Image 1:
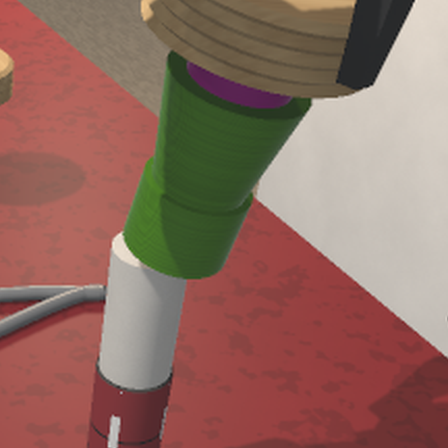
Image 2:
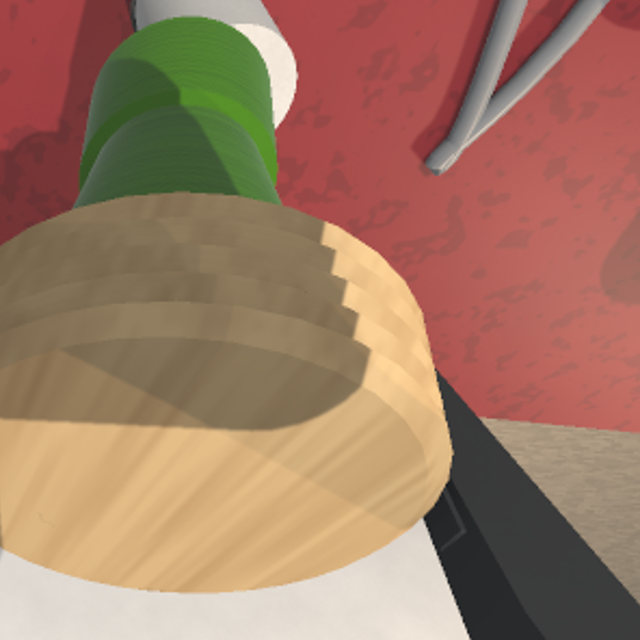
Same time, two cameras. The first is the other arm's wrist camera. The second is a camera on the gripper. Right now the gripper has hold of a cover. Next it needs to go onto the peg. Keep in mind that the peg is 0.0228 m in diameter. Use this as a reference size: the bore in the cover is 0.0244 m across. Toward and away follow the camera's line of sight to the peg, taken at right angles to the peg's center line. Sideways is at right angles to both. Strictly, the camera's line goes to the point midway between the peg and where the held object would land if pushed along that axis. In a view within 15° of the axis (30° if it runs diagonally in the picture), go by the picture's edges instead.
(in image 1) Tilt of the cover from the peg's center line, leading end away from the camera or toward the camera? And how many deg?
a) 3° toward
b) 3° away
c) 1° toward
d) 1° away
b

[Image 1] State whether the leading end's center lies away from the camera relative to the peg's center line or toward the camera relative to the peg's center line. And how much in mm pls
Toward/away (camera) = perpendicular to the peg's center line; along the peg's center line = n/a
toward, 7.7 mm

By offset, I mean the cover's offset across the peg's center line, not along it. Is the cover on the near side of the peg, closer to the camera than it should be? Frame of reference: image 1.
Yes

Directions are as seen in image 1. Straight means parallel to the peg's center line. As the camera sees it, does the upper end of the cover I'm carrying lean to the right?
Yes

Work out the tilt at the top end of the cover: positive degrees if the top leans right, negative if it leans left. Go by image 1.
+11°
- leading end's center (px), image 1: (174, 245)
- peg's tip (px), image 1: (151, 247)
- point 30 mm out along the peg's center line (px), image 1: (165, 150)
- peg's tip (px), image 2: (228, 96)
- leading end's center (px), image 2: (178, 109)
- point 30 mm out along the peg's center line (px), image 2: (268, 188)
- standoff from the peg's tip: 6.2 mm
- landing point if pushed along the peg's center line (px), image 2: (172, 92)
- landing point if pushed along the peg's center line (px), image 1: (170, 264)
